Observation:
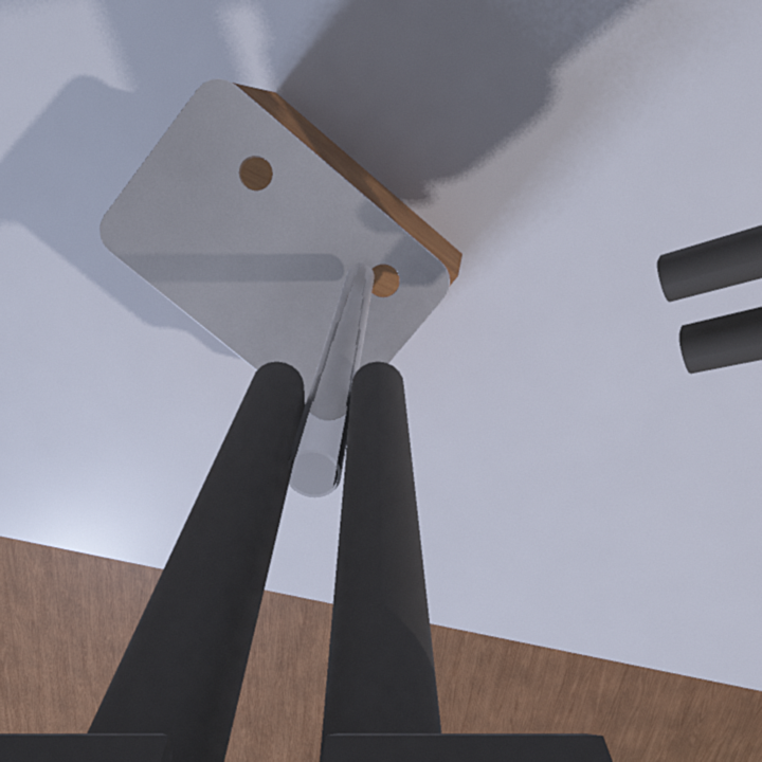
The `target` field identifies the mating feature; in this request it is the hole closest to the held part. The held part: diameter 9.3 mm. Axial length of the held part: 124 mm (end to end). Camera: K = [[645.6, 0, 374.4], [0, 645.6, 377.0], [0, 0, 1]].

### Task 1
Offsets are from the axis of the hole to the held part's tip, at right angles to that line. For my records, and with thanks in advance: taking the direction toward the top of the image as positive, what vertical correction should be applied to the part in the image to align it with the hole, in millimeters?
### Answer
-2 mm
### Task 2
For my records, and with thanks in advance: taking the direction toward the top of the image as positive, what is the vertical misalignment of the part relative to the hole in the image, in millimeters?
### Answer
+2 mm
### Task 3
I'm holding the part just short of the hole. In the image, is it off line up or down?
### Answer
up
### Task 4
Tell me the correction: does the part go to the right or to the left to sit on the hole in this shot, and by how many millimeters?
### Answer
To the right, 8 millimeters
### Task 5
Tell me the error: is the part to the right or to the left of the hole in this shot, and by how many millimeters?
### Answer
To the left, 8 millimeters
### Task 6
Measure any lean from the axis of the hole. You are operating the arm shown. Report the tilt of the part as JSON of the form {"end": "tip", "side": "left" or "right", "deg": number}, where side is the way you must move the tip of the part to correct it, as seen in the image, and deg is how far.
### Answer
{"end": "tip", "side": "left", "deg": 2}
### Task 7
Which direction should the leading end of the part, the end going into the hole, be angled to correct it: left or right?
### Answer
left
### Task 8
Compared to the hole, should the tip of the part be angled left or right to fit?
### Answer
Left.
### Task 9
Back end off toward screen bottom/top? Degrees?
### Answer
Toward screen bottom, 14°
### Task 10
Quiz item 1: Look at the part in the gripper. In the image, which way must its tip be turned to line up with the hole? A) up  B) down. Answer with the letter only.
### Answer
B
